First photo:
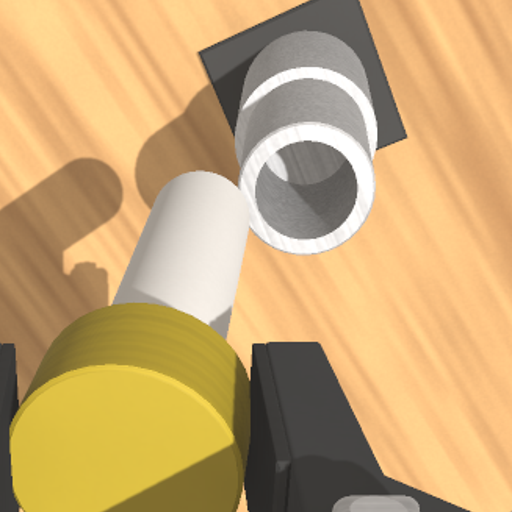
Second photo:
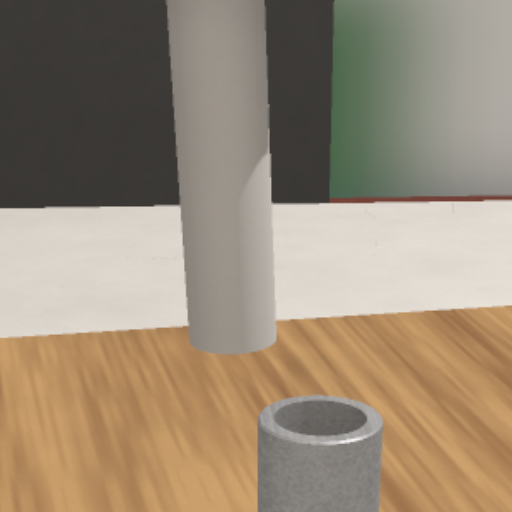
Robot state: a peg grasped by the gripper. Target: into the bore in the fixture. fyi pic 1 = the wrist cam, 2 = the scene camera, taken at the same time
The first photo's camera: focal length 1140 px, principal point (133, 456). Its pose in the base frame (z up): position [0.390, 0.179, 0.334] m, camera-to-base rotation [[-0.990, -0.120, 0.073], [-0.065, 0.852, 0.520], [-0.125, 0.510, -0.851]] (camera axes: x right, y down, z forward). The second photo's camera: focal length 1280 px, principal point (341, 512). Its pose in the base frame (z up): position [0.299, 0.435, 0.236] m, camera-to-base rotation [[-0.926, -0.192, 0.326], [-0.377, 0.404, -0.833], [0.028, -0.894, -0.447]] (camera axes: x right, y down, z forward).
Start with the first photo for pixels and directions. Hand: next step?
Move the peg 16.3 mm right and 1.8 mm towards the camera. Then slide it straight in.
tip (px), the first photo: (200, 219)
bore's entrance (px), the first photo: (306, 191)
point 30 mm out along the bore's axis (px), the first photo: (306, 256)
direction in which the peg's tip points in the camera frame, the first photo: [0.16, -0.53, 0.84]
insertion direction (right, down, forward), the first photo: [0.12, -0.51, 0.85]
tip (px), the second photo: (233, 339)
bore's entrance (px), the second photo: (320, 417)
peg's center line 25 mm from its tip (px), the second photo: (225, 198)
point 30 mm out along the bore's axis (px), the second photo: (324, 252)
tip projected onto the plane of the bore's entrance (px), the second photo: (233, 406)
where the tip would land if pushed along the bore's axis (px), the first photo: (206, 193)
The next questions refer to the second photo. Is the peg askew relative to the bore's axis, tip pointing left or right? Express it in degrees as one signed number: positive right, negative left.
2.2
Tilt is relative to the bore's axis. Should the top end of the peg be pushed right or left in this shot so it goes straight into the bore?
Right.
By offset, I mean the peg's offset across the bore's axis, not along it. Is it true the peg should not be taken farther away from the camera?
Yes
